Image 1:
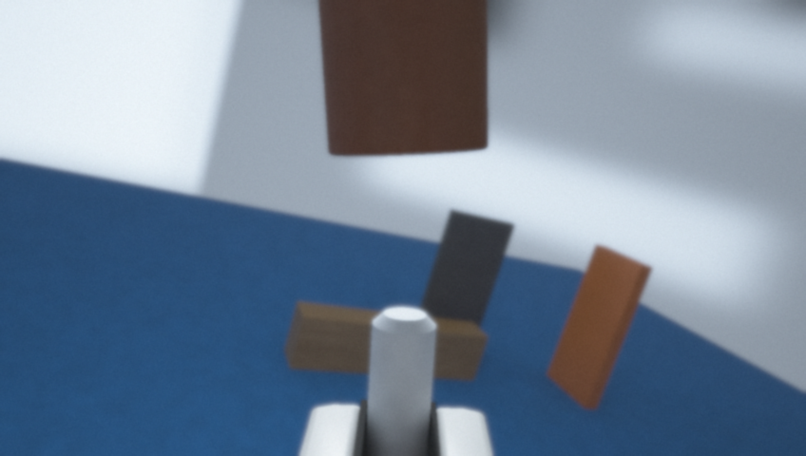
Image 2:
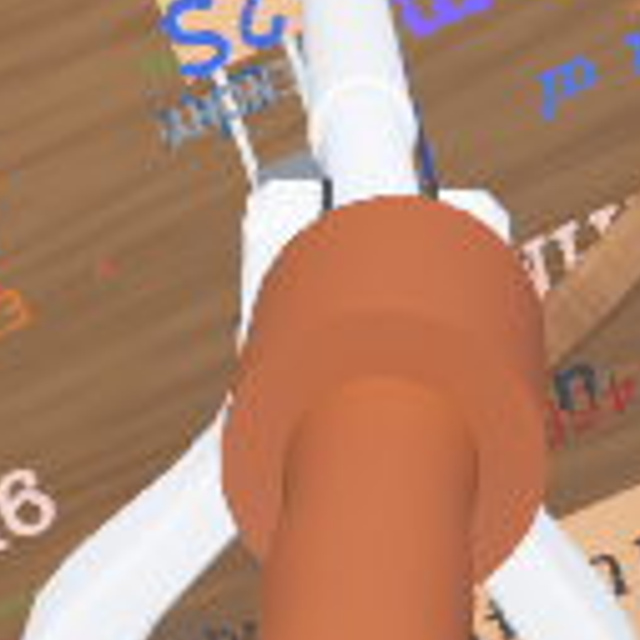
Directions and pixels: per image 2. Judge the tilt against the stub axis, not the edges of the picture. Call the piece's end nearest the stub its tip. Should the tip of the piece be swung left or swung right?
It should be swung left.
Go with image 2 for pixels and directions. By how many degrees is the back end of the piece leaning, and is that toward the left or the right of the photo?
6°, toward the left.
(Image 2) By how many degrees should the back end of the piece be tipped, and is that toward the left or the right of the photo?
6°, toward the right.
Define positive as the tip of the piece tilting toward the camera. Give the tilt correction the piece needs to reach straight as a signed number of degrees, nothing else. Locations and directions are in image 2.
-2
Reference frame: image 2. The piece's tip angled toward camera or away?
toward
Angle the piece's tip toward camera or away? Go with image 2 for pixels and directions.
away
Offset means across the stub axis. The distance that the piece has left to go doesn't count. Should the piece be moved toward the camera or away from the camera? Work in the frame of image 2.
away from the camera
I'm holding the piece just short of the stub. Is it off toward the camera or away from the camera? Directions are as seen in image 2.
It's off toward the camera.
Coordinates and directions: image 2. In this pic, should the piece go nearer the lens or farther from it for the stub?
Farther
